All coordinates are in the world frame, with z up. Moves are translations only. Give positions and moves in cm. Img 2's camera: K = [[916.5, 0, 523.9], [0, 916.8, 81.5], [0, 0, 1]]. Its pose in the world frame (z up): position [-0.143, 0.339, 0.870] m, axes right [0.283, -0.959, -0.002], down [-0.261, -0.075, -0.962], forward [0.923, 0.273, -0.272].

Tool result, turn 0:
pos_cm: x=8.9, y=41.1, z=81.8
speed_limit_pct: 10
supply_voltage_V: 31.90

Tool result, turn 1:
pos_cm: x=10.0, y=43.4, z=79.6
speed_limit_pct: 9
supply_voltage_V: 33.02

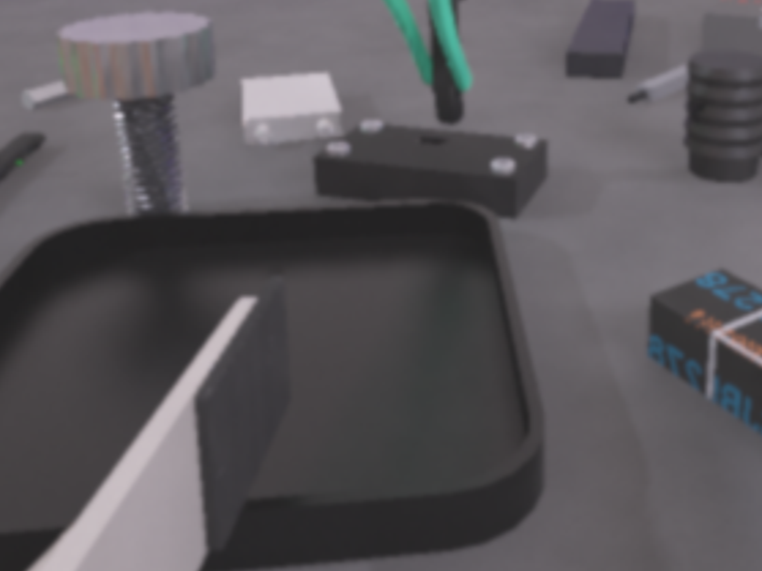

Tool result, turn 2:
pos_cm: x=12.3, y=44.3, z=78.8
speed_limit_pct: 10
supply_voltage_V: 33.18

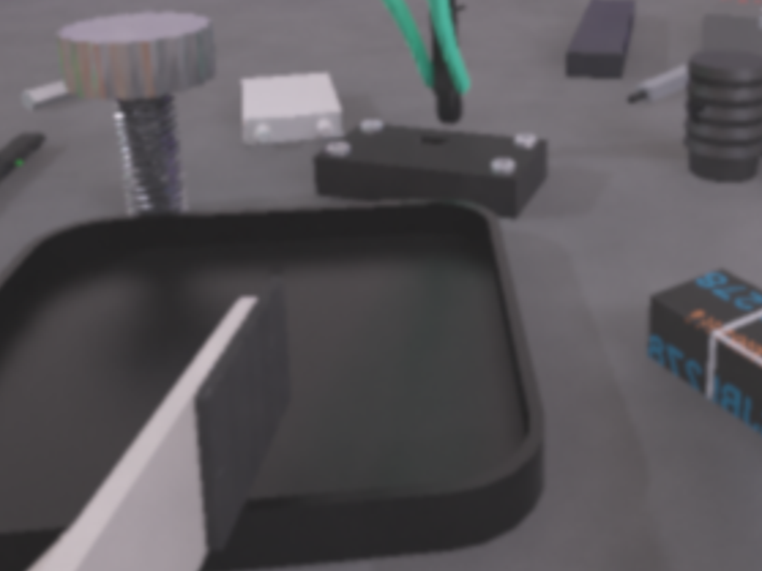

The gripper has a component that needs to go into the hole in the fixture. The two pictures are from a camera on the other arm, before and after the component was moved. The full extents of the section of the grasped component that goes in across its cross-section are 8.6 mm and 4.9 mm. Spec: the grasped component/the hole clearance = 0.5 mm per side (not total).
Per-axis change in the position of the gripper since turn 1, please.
x=2.3, y=0.9, z=-0.8
